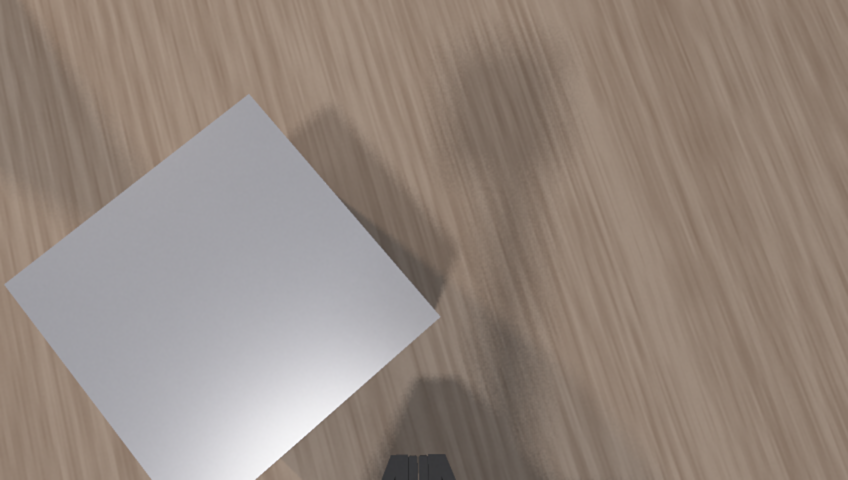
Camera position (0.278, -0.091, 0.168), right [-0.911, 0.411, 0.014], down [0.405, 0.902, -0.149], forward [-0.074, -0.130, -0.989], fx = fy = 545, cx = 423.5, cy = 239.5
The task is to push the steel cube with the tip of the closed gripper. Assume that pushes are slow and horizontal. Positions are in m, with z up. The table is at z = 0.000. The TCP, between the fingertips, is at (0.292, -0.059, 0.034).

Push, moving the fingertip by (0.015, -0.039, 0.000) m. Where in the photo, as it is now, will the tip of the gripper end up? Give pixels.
(296, 341)

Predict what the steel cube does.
It slides along with almost no turn.

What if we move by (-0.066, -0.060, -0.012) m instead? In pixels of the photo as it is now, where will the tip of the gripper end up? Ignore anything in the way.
(546, 147)

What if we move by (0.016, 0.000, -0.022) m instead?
(365, 473)

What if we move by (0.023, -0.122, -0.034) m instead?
(197, 108)

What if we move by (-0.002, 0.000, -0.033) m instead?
(422, 437)
